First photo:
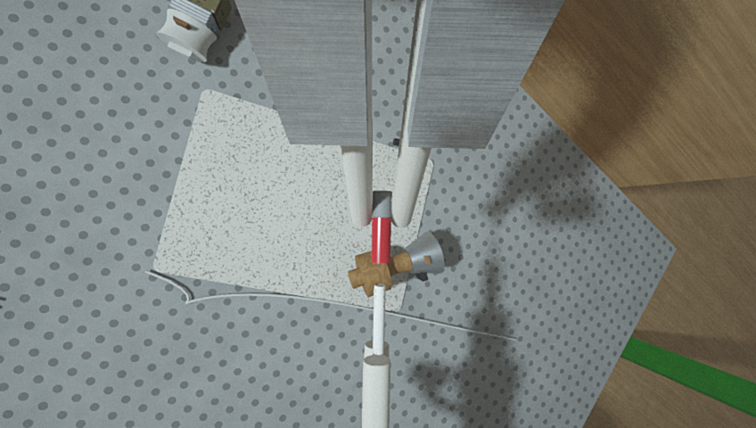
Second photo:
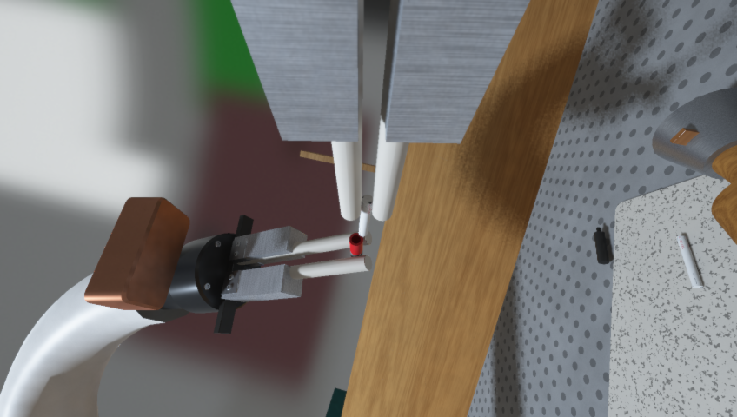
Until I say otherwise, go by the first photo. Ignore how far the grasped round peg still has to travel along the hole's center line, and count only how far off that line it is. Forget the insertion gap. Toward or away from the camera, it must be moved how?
Toward the camera
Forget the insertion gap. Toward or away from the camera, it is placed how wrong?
Too far away from the camera
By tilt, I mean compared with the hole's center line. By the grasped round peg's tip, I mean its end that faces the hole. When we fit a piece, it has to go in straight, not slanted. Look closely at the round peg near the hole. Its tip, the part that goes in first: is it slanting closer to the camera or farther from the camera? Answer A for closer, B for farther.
A
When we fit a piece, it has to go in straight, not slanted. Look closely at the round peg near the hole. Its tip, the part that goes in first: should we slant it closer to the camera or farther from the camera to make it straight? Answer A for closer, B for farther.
B
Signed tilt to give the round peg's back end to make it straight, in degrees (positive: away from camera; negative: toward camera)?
-2°
